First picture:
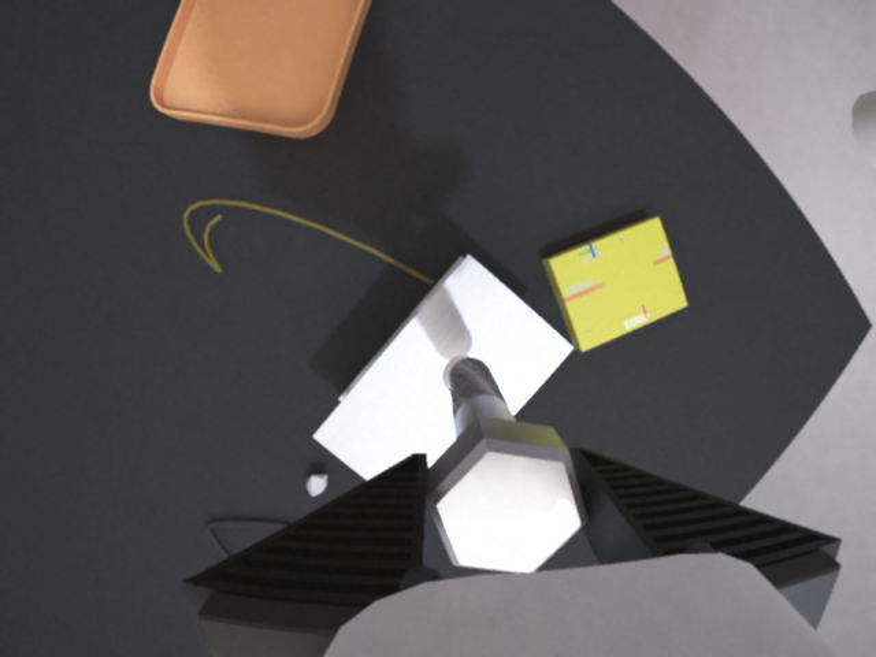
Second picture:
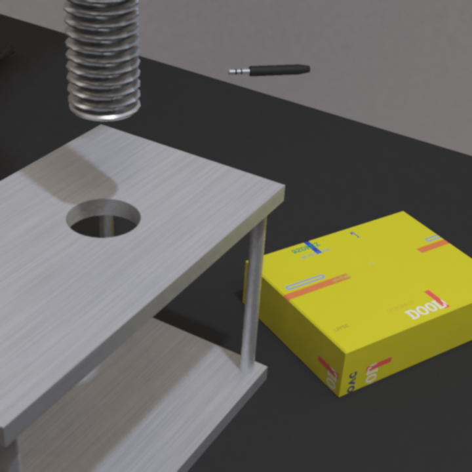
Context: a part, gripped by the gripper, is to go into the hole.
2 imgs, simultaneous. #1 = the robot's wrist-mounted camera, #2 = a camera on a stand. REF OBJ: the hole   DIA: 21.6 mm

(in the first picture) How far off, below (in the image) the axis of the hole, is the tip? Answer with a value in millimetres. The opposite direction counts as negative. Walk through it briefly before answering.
Tip at (470, 378), hole at (463, 376)
Gap along the axis ≈ 31.9 mm
Pushed straight in, it lands at (466, 363)
Its miss has a component of 12.3 px up in the image
Scale that way ≈ 1.91 px/mm
Offset = 12.3 / 1.91 = 6.4 mm
Answer: -6.4
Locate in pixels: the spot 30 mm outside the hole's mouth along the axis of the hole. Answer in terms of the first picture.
(466, 390)
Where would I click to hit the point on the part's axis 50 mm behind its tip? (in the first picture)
(480, 411)
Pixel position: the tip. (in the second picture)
(104, 107)
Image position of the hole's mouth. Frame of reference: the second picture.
(103, 217)
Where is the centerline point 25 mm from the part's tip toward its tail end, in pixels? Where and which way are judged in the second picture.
(102, 19)
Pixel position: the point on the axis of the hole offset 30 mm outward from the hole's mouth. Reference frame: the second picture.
(100, 123)
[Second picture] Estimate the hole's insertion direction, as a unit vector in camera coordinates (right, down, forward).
[-0.06, 0.84, 0.54]
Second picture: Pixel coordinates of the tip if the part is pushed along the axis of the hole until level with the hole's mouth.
(107, 205)
